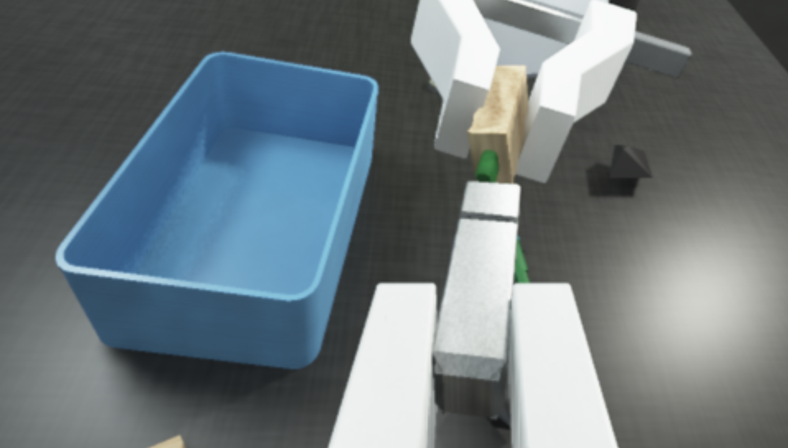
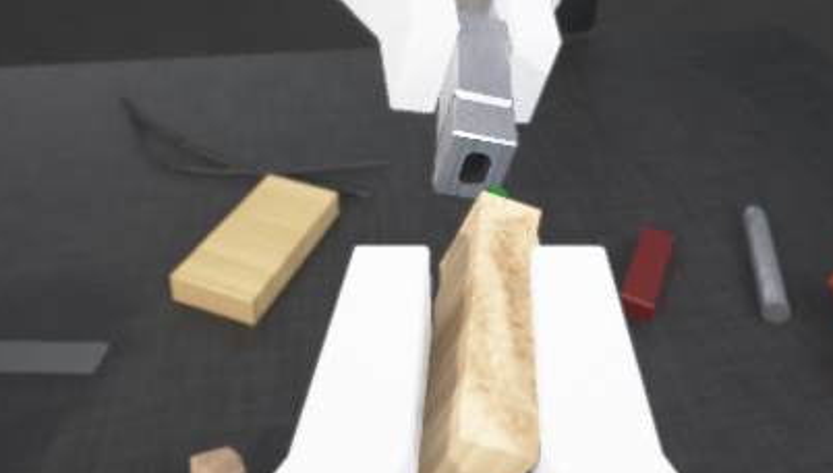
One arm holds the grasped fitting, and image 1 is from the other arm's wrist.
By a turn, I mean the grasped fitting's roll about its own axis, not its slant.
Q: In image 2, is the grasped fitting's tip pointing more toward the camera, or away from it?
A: Away
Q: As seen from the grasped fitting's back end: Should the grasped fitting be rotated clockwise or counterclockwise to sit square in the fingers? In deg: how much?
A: 22 degrees counterclockwise
